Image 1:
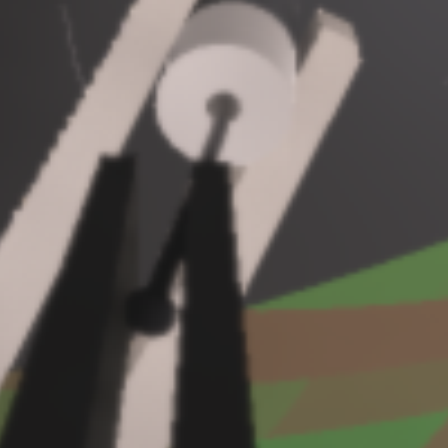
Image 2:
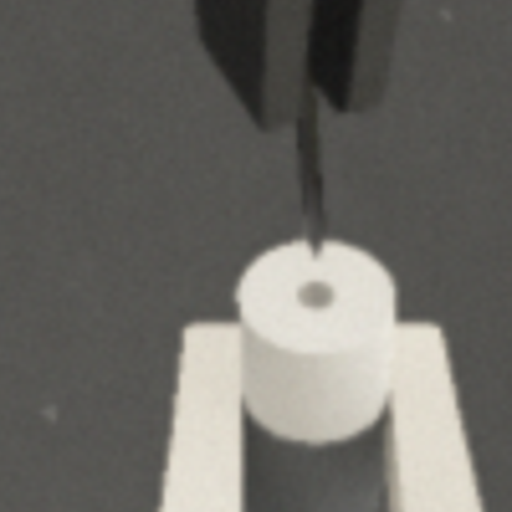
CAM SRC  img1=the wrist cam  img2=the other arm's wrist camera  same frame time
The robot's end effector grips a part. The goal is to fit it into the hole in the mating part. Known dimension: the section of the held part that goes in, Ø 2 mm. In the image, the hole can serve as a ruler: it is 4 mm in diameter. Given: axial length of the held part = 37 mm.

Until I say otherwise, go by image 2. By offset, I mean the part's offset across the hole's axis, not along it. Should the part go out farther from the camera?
No
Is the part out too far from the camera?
Yes
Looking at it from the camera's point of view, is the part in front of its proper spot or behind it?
behind
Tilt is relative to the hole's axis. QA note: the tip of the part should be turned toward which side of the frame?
Left
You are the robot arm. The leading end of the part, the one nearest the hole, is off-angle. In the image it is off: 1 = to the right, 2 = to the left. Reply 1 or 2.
1
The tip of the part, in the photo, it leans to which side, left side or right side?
right
